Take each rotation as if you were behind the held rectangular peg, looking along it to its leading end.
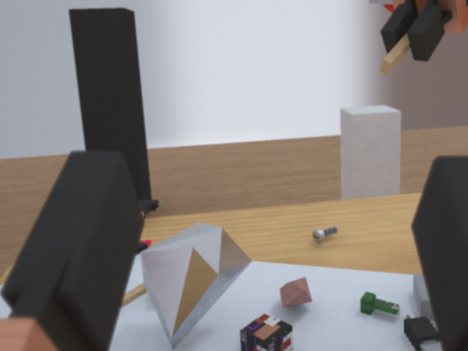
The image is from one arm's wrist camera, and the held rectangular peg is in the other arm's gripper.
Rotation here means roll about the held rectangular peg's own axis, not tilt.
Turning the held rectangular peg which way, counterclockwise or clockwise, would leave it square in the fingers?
Clockwise
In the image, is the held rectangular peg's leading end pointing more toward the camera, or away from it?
Toward
